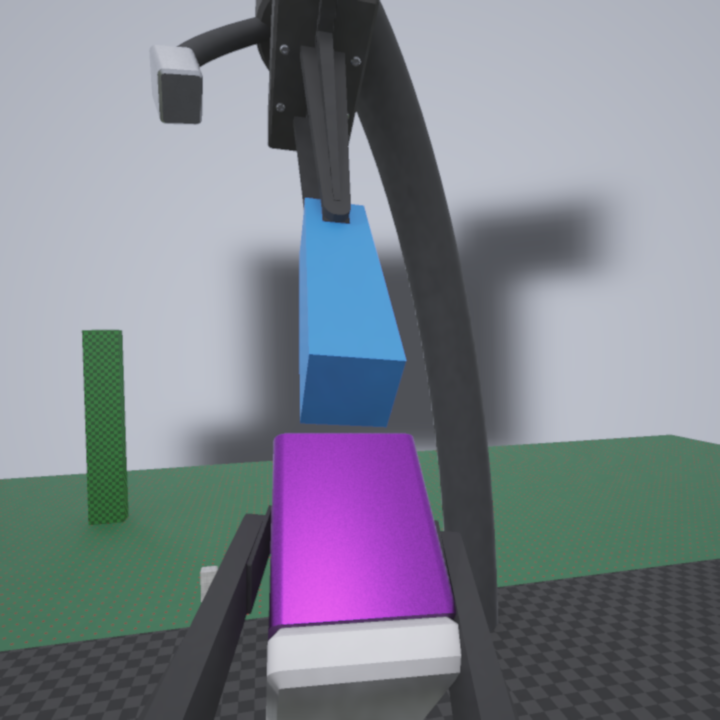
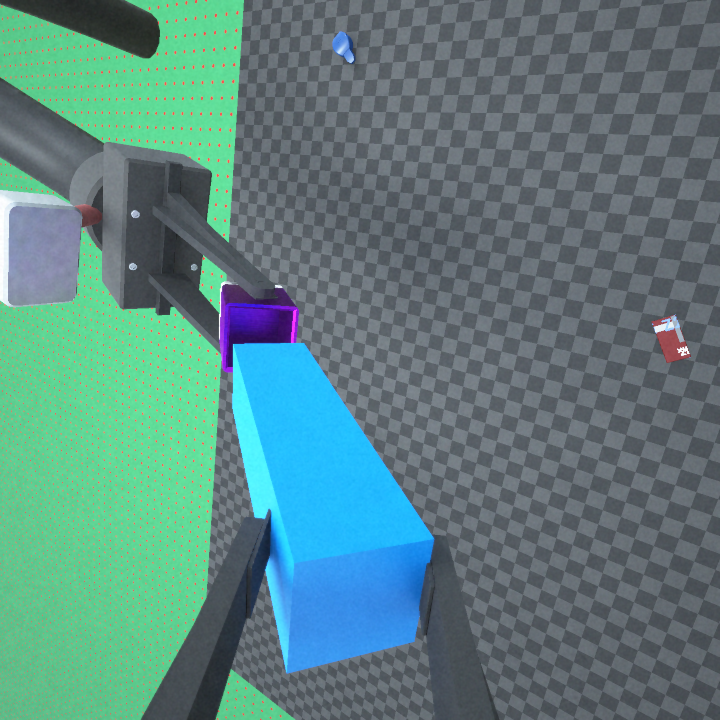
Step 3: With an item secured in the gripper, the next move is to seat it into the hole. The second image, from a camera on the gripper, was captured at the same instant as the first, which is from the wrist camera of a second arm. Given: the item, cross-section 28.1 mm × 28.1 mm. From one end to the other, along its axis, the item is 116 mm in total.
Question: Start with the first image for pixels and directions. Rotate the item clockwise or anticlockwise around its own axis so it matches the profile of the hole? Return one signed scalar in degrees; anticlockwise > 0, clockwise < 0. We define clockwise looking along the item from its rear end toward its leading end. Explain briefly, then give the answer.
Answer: Across its leading end, its midline runs from (304, 390) to (395, 396)
Matched to the hole, that would run from (303, 392) to (396, 394)
So it's rolled about 2° anticlockwise
Final answer: -2

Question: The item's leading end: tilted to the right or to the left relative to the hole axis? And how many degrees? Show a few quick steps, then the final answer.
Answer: Leading end at (350, 393)
50 mm back along its center line: (339, 303)
If it were straight, that would be at (337, 299)
The difference has a component of 1.6 px to the right
At about 2.63 px/mm, that's 1.6 / 2.63 = 0.6 mm
Its rear end leans asin(0.6 / 50) = 1° that way, so its leading end points to the left
Final answer: left, 1 degree

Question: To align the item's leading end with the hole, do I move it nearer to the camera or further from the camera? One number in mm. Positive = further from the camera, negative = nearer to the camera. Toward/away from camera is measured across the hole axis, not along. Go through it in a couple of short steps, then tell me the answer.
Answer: The first image: leading end at (350, 393), hole at (339, 476)
The second image: leading end at (268, 375), hole at (260, 339)
Let g be the gap along the axis, d the offset away from the first image's camera, and s the offset to the right in the first image
s ≈ 5.8 mm
In the first image it looks 23.8 mm out along the axis: 0.82 g - 0.57 d + 0.02 s = 23.8
In the second image it looks -2.4 mm across the axis (right is positive): 0.83 d - 0.55 s = -2.4
Solving: g = 29.5 mm, d = 1.0 mm
Final answer: -1.0

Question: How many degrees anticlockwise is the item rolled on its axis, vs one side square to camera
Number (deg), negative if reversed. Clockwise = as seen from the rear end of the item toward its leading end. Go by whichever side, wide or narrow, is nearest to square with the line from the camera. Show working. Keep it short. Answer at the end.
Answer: Across its leading end, its midline runs from (304, 390) to (395, 396)
Square to the camera, that would run from (304, 399) to (396, 387)
So it's rolled about 14° anticlockwise
Final answer: 14

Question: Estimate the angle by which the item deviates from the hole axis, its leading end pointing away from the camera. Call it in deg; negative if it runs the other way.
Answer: -2

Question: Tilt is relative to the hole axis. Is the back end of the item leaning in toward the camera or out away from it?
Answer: away
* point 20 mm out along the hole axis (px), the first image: (333, 417)
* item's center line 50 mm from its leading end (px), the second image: (292, 437)
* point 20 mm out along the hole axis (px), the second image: (266, 354)
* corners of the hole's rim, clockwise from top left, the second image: (230, 308), (294, 311), (288, 368), (227, 367)
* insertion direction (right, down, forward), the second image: [-0.30, -0.35, 0.89]
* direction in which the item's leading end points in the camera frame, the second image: [-0.32, -0.36, 0.87]
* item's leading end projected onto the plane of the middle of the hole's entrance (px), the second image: (260, 351)
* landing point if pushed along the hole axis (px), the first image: (362, 475)

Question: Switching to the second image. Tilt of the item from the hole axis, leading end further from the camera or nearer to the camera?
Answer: nearer

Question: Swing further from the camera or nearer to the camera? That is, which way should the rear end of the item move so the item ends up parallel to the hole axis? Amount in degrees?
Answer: nearer, 2 degrees

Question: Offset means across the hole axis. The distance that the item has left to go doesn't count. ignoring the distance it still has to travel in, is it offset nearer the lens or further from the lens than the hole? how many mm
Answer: further from the lens, 5.5 mm
